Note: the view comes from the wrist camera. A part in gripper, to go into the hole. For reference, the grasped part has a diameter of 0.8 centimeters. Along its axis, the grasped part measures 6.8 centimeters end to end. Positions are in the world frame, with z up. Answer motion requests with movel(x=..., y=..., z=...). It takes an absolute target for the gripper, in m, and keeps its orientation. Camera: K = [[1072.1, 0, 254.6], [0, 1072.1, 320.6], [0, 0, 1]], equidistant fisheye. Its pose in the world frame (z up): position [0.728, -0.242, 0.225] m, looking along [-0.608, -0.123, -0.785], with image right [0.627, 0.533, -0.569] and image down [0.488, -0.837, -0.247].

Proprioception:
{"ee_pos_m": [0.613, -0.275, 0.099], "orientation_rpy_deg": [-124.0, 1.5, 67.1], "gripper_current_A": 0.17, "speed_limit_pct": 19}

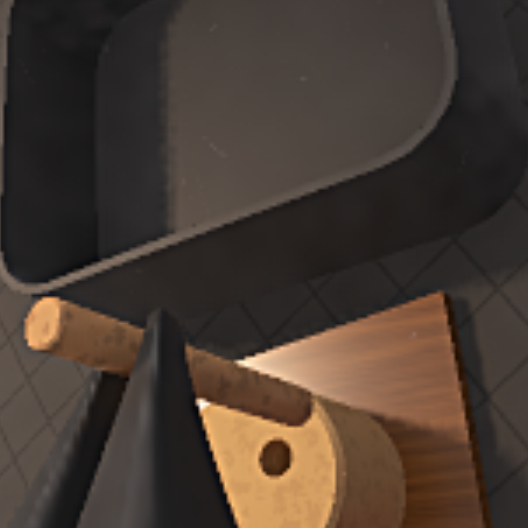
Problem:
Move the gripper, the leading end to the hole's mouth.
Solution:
movel(x=0.602, y=-0.291, z=0.078)
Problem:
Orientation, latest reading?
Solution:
[-124.0, 1.5, 67.1]
